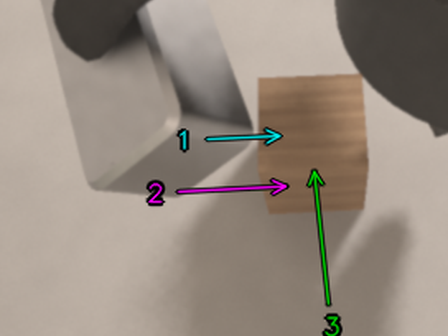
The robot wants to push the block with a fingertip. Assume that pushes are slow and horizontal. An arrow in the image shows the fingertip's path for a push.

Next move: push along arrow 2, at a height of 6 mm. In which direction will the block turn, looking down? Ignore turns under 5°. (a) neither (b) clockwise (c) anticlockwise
c
